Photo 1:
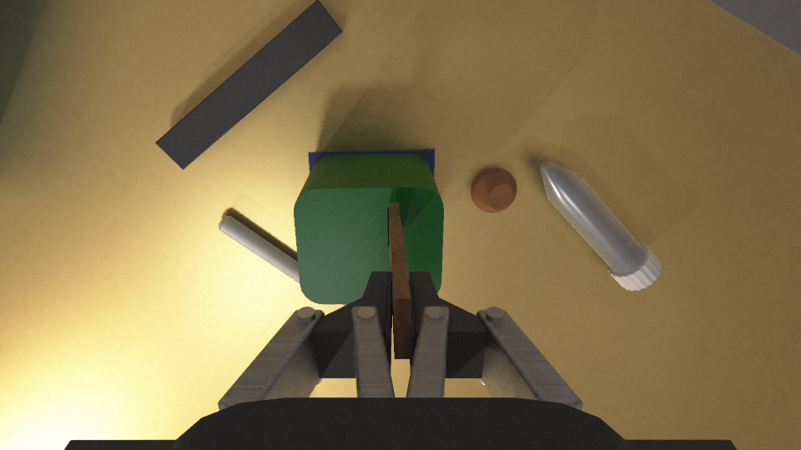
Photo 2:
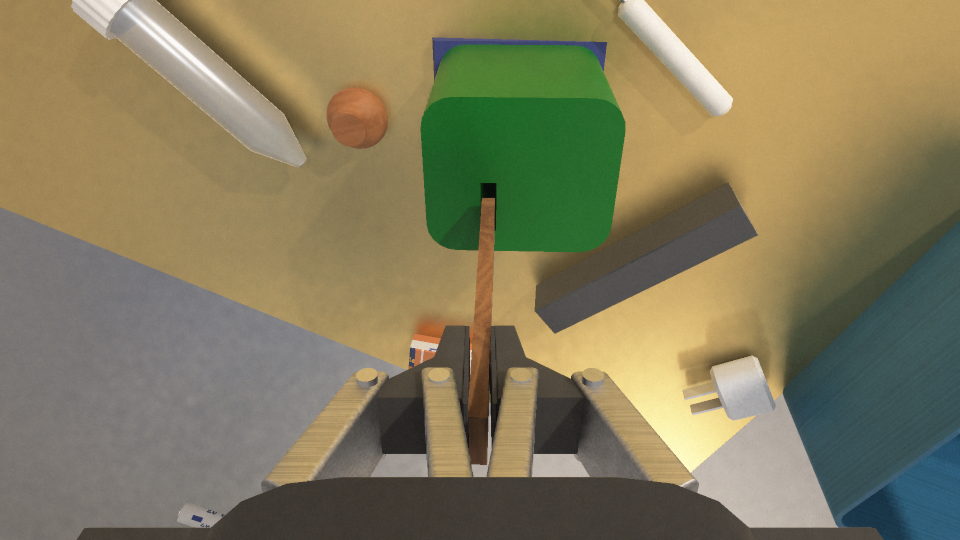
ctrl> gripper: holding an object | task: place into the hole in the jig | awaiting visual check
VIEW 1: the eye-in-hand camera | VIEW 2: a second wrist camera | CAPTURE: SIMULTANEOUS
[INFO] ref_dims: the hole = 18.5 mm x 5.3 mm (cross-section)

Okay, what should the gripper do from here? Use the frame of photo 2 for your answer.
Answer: Swing the object's tail end 4° toward the viewer, pivoting on its tip. Move the object 3 mm toward the viewer. Then slide it straight in.
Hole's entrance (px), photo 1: [393, 226]
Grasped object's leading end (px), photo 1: [393, 222]
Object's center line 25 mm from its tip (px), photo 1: [395, 242]
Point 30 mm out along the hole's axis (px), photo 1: [395, 256]
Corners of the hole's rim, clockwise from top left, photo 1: [387, 206], [399, 206], [400, 245], [387, 246]
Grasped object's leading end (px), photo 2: [488, 219]
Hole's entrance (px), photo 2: [488, 207]
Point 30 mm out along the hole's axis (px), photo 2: [485, 256]
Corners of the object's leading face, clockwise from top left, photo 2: [482, 197], [494, 197], [494, 240], [482, 240]
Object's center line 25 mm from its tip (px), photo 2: [486, 265]
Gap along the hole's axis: 3 mm
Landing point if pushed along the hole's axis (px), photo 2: [488, 215]
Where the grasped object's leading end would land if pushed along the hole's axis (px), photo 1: [393, 220]
